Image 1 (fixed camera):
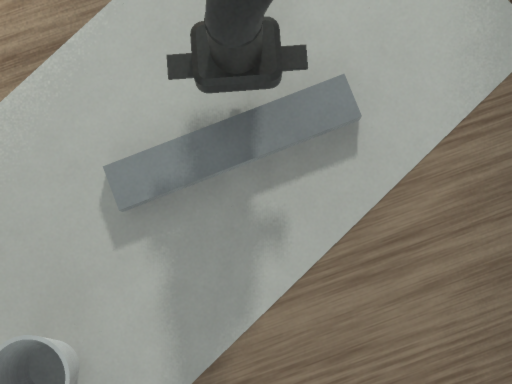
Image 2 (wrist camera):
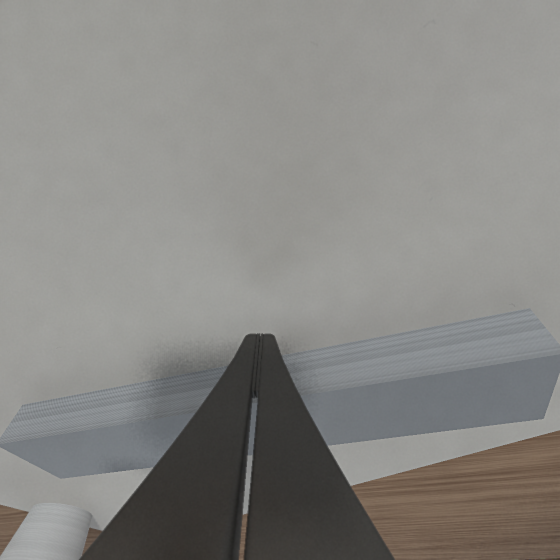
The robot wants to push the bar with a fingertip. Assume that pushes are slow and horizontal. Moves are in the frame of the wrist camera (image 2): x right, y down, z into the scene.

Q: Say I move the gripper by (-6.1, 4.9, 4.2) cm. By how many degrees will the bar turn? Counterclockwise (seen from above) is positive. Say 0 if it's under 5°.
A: 8

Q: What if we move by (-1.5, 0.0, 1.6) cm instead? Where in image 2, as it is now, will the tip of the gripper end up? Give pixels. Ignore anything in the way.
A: (225, 329)

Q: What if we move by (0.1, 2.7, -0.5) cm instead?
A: (262, 424)
